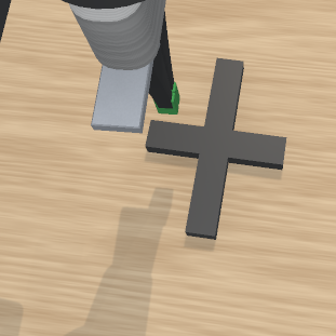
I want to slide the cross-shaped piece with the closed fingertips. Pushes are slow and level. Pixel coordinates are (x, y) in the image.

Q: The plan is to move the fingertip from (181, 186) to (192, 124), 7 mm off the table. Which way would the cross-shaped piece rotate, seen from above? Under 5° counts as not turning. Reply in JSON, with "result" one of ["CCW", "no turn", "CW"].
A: {"result": "CW"}
